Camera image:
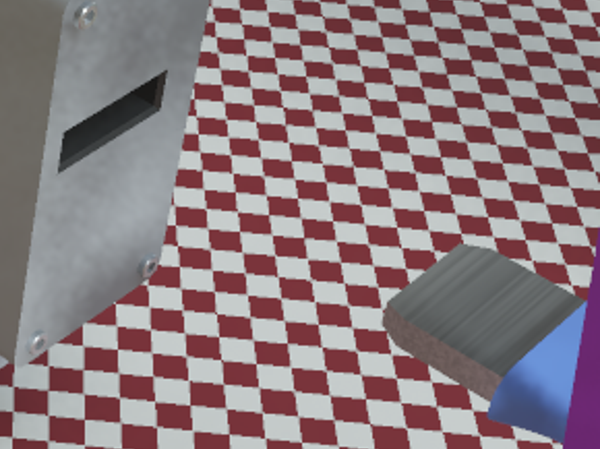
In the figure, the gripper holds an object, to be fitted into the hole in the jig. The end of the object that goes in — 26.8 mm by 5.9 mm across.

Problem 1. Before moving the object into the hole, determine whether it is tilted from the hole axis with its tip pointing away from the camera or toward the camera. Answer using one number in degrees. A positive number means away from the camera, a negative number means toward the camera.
0
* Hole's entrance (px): (113,121)
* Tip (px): (421,282)
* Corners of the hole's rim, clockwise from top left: (66,134), (163,75), (157,108), (61,168)
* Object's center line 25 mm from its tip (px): (557,361)
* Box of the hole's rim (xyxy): [61, 75, 163, 168]
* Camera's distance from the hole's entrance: 37.7 cm
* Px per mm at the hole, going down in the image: 5.4
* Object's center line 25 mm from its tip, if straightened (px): (557,361)
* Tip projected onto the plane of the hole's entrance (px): (118,108)
